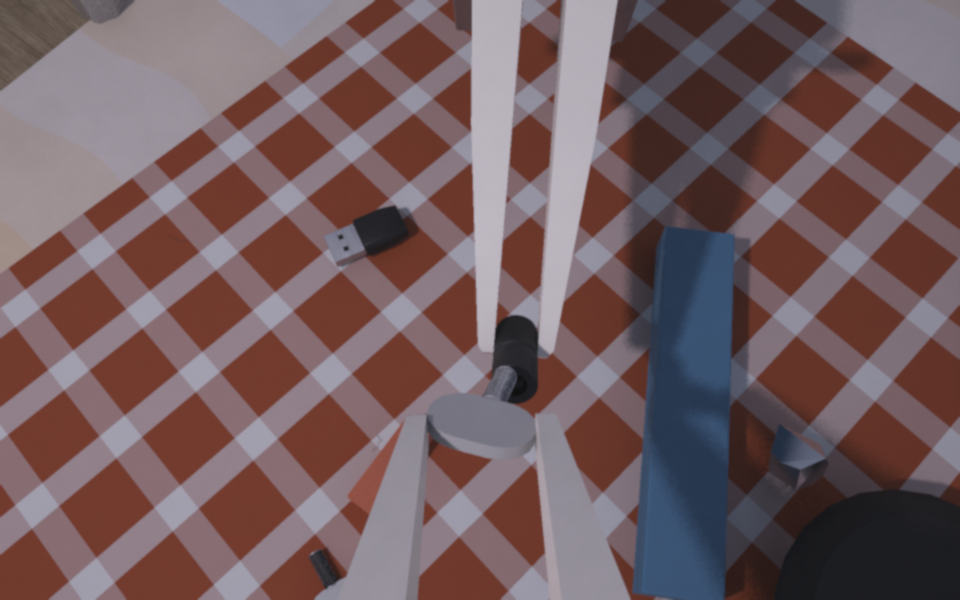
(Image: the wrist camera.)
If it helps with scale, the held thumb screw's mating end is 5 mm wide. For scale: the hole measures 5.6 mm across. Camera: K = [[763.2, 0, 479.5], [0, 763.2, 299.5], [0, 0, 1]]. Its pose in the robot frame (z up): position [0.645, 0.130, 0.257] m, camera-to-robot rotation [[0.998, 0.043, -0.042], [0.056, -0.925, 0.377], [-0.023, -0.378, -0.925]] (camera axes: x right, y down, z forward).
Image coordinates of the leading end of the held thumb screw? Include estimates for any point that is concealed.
(505, 375)

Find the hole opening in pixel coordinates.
(514, 385)

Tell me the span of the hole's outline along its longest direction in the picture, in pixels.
26 px

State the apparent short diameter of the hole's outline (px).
22 px

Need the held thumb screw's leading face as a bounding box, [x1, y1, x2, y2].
[494, 365, 517, 385]

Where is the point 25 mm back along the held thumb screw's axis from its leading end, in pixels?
(472, 443)

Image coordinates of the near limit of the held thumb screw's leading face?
(506, 365)

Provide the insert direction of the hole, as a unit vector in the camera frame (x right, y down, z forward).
[0.06, -0.45, 0.89]

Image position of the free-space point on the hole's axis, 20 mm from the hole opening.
(512, 442)

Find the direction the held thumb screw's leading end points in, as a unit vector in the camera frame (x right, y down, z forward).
[0.27, -0.40, 0.87]

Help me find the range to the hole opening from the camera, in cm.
16.5 cm

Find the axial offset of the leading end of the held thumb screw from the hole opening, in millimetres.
3.3 mm

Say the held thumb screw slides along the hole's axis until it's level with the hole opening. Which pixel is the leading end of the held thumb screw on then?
(506, 367)

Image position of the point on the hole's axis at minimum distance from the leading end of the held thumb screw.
(514, 394)

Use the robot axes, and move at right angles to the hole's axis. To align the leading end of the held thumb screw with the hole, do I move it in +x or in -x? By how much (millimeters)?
+x, 1.9 mm

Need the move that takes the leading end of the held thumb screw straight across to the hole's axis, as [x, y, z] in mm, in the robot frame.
[1.9, -2.9, -3.4]

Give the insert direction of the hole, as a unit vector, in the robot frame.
[0.00, 0.76, -0.65]

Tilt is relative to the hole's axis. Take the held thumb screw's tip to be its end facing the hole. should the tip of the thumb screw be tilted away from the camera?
no

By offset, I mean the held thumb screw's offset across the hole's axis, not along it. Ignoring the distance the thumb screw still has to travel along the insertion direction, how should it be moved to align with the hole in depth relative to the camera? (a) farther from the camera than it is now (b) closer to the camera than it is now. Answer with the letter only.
a

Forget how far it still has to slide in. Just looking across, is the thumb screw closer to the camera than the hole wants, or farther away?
closer

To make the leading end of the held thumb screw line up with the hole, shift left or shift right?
right

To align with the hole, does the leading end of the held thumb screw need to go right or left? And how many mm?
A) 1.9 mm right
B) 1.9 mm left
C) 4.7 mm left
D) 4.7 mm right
A
